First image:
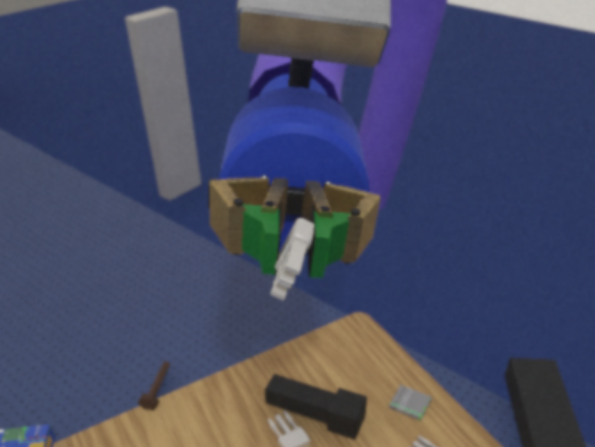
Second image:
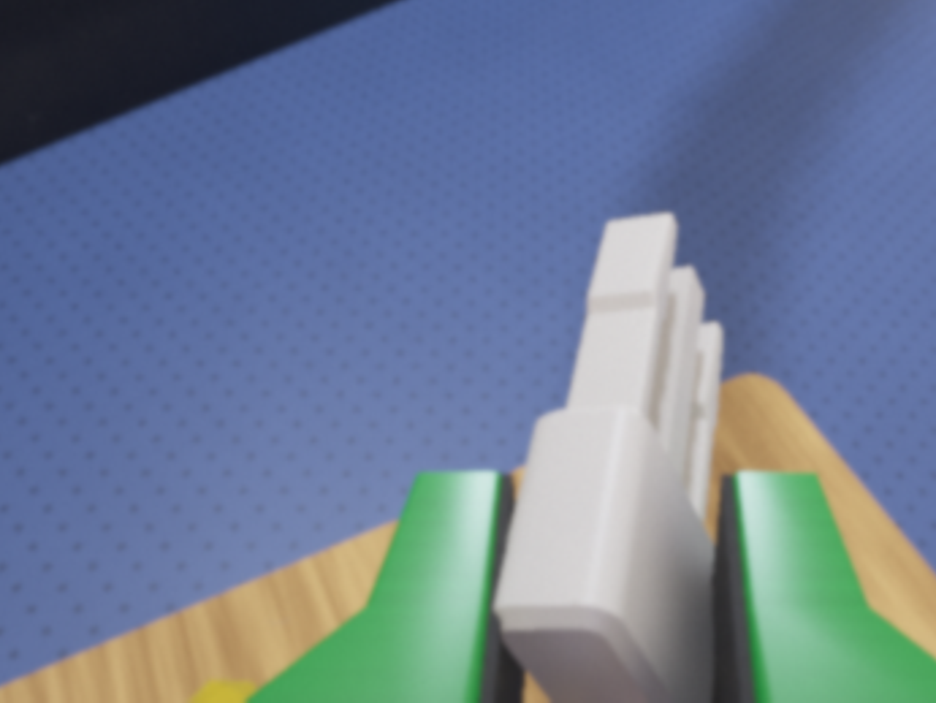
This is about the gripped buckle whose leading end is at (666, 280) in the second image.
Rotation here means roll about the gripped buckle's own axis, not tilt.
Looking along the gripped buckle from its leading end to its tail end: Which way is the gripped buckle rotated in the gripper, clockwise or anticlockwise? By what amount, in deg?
Clockwise, 19°
